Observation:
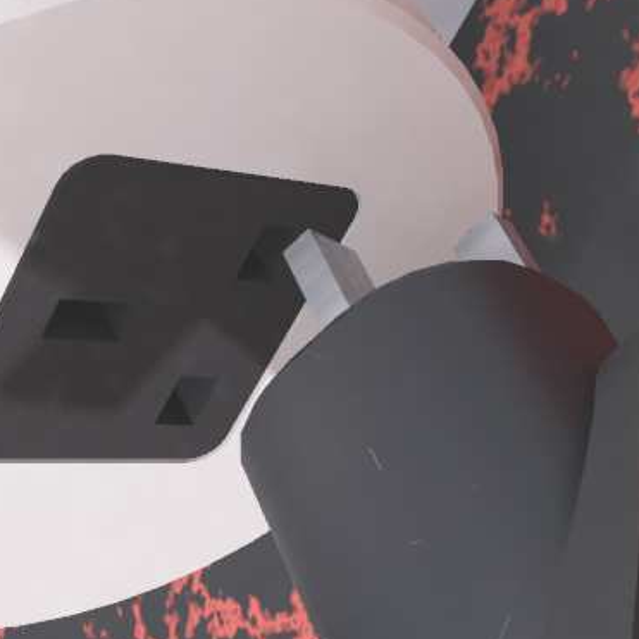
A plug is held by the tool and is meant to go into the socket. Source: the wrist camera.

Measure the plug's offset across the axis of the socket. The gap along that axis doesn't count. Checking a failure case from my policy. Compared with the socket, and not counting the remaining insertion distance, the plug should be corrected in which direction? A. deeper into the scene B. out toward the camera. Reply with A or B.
B
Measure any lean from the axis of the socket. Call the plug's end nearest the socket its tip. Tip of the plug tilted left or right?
Right
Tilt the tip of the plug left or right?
Left
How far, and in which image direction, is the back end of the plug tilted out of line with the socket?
4.6° to the left
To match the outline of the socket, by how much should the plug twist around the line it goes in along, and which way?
Anticlockwise, 17.1°.
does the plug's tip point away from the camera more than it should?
no
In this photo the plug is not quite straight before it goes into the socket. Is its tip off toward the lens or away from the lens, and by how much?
Toward the lens, 2.4°
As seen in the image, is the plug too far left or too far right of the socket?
Too far right
